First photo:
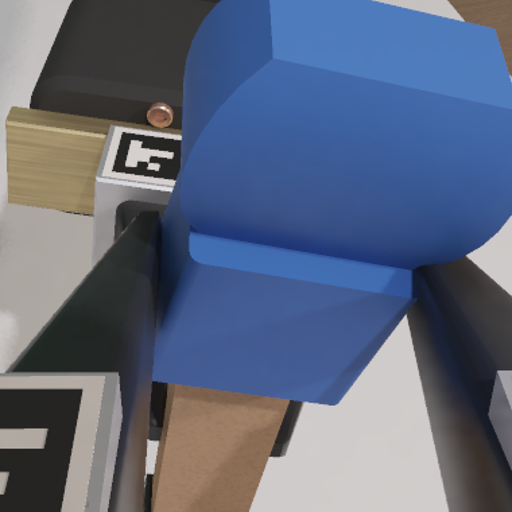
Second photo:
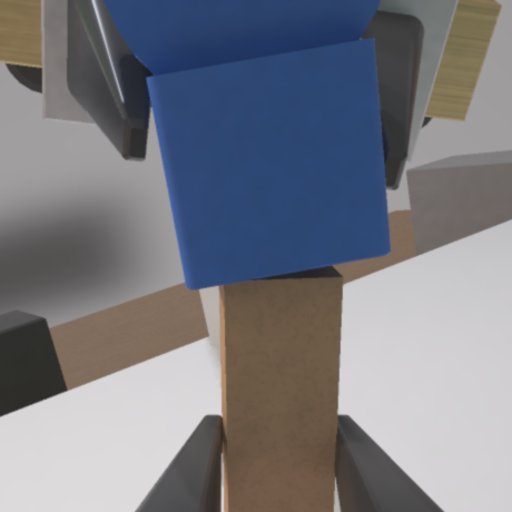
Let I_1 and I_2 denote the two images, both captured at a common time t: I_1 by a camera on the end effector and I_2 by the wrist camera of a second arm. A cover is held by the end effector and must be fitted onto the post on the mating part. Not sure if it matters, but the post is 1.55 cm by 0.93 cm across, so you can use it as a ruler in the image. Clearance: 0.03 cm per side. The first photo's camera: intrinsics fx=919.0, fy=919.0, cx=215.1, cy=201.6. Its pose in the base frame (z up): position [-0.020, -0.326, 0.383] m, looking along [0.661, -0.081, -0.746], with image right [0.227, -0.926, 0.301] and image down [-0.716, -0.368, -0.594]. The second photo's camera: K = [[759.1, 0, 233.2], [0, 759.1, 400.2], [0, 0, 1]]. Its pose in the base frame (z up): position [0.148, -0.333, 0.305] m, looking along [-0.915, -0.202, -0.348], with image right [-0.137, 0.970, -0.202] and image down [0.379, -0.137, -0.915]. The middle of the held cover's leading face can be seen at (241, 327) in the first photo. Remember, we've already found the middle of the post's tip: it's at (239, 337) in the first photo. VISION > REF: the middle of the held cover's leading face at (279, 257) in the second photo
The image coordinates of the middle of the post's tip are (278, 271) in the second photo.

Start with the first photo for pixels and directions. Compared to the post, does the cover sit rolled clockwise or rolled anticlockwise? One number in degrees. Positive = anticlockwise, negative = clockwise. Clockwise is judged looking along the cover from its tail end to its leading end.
0
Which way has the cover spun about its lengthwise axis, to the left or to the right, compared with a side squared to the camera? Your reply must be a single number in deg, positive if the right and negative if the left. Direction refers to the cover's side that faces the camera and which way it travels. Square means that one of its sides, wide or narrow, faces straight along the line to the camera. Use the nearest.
24
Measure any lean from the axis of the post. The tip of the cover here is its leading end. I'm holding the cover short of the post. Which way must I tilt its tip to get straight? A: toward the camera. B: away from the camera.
B
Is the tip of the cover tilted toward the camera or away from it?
toward
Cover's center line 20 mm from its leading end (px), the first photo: (291, 233)
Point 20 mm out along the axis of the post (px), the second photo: (279, 111)
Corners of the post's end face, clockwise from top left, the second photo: (218, 265), (328, 261), (343, 277), (223, 281)
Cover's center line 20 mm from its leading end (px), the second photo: (256, 96)
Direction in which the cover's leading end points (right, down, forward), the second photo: [0.16, 0.91, 0.39]
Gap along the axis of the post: 2 mm
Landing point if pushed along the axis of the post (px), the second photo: (278, 271)
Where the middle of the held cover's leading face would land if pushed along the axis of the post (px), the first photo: (239, 336)
